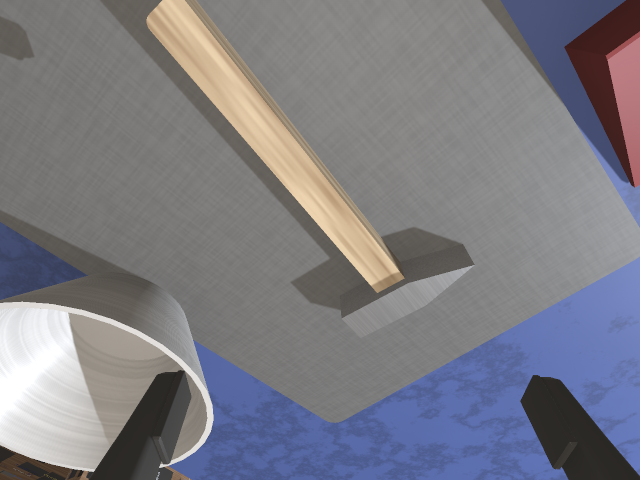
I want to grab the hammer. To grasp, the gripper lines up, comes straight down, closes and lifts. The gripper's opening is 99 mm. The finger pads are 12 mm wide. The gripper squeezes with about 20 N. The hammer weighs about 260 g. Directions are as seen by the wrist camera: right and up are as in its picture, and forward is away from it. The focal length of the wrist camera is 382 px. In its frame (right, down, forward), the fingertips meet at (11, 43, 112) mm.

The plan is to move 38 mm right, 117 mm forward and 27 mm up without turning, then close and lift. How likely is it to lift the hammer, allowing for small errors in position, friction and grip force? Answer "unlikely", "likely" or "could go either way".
likely

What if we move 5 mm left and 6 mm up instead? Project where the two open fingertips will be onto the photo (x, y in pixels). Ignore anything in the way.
(172, 361) and (508, 366)

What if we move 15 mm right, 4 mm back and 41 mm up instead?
(238, 242) and (586, 247)

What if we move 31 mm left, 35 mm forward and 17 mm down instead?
(140, 394) and (397, 397)

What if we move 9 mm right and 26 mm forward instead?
(237, 356) and (511, 360)
